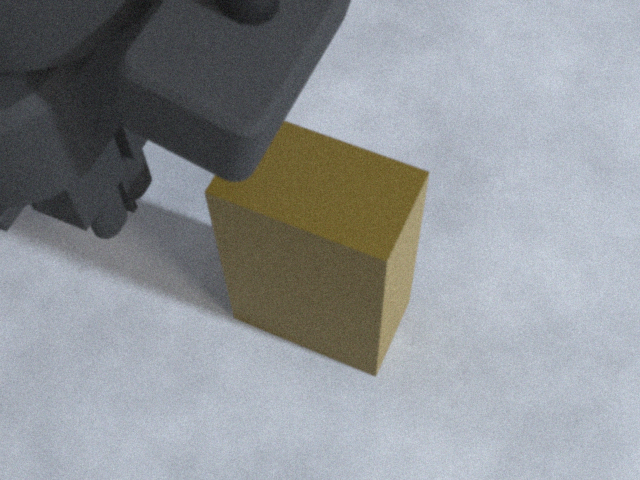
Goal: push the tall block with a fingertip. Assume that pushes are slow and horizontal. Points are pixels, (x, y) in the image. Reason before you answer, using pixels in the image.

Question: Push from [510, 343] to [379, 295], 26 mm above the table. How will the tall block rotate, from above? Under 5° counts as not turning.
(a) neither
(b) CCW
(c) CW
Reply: Center of mass: [320, 253]
Looking along the push, its line passes 2 mm right of the center of mass.
That leaves almost no lever to turn it.
Answer: a
